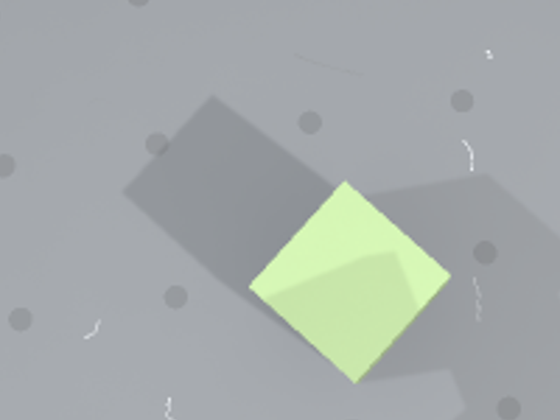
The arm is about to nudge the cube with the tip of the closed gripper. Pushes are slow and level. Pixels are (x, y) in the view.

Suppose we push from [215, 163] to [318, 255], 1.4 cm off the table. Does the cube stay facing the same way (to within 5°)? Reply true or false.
true
